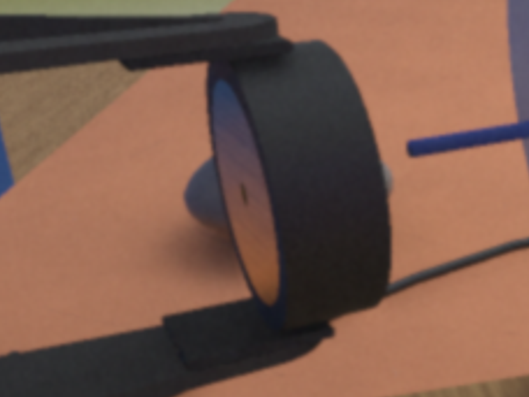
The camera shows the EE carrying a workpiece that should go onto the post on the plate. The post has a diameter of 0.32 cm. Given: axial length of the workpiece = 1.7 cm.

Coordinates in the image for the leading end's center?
(345, 176)
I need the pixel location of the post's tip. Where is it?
(408, 149)
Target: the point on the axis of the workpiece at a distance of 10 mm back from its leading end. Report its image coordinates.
(287, 186)
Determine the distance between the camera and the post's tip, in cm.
20.2 cm
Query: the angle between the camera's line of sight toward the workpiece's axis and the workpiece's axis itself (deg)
75
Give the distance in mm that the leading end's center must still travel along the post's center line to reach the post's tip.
11.6 mm
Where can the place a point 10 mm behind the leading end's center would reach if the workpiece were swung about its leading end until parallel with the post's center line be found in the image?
(287, 186)
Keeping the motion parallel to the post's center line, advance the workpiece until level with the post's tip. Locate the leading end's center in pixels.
(410, 165)
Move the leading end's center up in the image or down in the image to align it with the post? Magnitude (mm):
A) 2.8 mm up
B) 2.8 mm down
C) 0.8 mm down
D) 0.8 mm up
A
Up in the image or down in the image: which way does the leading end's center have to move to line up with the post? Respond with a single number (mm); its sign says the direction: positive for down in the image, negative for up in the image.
-2.8
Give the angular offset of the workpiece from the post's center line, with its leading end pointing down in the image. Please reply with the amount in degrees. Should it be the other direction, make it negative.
0
